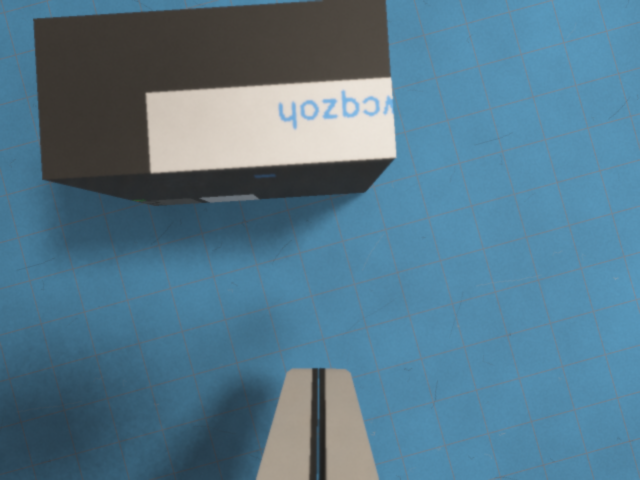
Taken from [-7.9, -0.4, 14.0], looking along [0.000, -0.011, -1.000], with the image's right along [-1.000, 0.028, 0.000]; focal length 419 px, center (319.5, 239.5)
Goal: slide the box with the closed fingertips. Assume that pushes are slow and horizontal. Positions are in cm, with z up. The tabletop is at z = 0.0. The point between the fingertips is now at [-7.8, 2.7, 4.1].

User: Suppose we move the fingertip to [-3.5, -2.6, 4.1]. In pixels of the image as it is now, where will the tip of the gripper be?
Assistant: [130, 154]

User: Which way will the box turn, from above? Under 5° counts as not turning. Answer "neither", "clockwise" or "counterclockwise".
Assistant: clockwise
